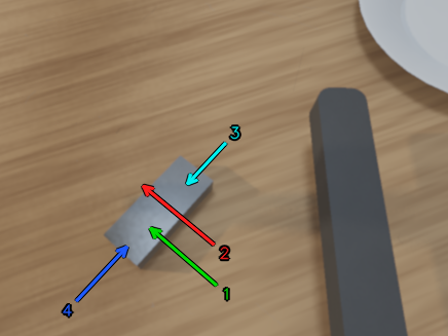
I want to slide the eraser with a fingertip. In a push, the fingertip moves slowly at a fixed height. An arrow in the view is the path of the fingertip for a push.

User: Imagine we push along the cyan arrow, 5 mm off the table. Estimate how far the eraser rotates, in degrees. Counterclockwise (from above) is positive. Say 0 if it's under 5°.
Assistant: 0
